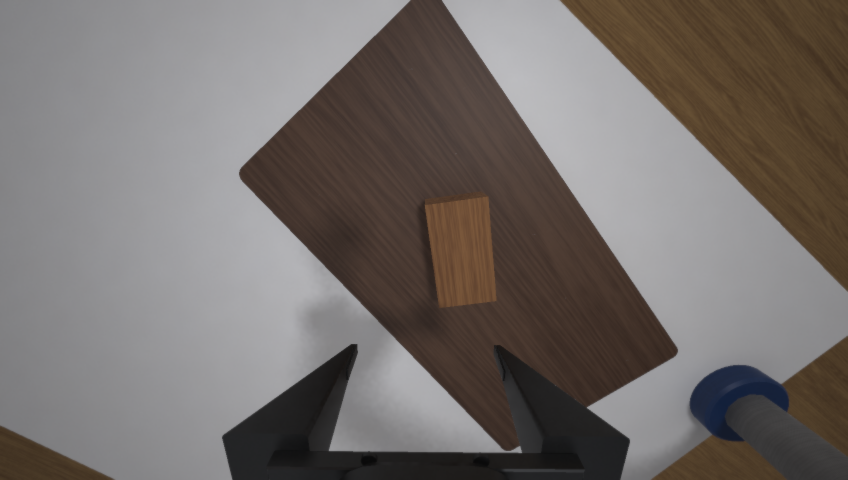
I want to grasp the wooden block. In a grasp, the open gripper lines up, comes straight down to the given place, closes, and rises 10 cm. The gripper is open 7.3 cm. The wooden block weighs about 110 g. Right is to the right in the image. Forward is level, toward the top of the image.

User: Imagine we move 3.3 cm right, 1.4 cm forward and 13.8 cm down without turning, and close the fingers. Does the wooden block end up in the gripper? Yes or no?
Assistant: Yes

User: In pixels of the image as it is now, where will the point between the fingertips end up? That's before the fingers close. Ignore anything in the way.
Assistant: (459, 246)

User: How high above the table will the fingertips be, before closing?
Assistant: 1.1 cm

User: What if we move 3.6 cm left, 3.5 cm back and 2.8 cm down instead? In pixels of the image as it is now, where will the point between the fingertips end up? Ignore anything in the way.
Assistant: (370, 366)

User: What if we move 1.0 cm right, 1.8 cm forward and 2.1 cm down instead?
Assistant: (443, 299)

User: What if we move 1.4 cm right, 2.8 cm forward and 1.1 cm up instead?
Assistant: (455, 313)

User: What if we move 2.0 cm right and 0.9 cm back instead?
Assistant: (461, 362)
